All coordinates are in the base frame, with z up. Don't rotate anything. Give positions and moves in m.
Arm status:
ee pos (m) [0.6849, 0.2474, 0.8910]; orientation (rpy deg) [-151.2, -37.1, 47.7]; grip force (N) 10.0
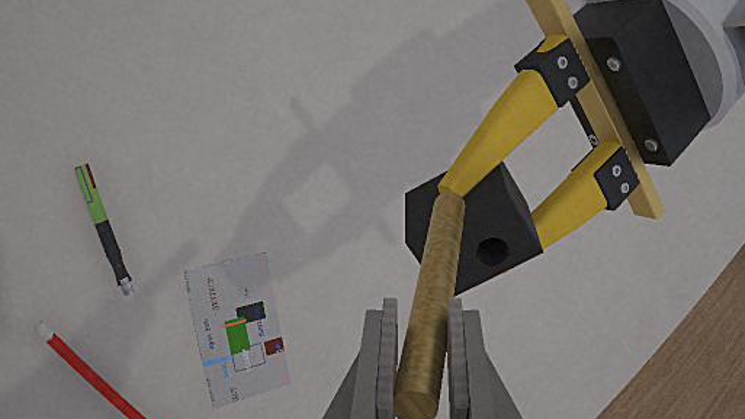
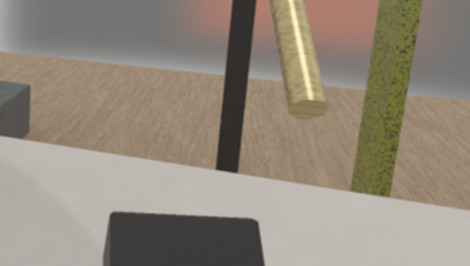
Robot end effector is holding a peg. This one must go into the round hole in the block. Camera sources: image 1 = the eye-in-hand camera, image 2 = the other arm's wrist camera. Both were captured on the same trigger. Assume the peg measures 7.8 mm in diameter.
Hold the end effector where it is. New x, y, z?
[0.6849, 0.2474, 0.8910]
